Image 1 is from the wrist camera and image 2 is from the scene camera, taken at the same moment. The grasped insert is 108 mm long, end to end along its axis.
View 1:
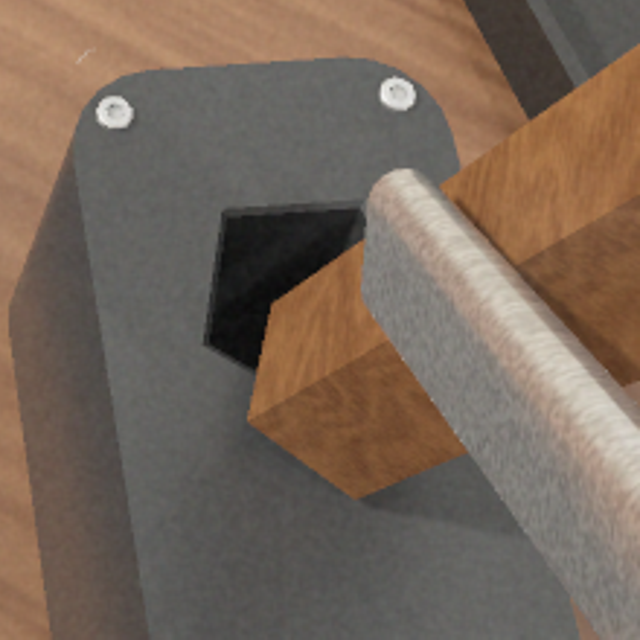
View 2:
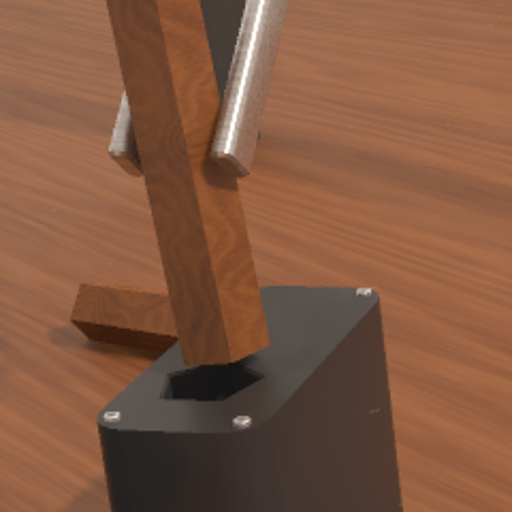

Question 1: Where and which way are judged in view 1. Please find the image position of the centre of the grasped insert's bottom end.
(341, 390)

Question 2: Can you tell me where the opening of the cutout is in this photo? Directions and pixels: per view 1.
(313, 299)

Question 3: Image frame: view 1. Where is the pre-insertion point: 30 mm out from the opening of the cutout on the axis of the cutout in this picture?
(389, 204)

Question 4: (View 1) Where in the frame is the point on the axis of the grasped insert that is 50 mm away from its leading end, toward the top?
(565, 267)

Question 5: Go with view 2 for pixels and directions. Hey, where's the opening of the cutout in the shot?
(209, 381)

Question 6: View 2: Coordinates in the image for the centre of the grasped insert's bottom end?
(225, 352)

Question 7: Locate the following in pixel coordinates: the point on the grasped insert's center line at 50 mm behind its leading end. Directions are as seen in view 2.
(184, 157)

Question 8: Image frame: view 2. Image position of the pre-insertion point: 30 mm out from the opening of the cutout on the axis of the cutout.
(193, 265)

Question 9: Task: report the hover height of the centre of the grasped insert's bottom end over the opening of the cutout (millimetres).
3.1 mm

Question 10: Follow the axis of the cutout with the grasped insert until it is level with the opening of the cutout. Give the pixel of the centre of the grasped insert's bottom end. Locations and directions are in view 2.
(227, 364)

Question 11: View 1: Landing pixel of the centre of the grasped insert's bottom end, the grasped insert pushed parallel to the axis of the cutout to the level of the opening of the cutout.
(334, 398)

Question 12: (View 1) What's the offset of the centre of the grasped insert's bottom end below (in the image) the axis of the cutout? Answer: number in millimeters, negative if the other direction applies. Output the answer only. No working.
11.2

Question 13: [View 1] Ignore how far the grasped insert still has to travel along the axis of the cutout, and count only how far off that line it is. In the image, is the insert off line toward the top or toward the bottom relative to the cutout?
Toward the bottom

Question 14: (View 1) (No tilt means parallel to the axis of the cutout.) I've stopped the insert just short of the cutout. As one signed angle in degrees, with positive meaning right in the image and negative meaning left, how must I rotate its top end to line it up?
-7°

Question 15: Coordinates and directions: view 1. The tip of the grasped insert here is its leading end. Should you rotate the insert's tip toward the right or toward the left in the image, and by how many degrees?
Toward the right, 7°

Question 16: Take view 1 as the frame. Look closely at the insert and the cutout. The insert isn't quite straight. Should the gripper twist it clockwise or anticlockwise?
anticlockwise

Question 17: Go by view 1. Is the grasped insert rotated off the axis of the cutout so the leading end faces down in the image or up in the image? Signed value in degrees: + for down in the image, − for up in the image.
-3

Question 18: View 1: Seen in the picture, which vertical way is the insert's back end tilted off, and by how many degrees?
Down, 3°

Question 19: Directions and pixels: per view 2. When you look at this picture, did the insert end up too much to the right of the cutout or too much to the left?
right

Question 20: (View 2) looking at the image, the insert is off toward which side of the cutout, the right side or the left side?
the right side

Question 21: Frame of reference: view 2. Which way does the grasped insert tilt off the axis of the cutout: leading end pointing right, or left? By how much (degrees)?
Right, 4°

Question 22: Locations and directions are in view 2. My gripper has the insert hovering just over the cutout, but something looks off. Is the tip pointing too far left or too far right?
Too far right.
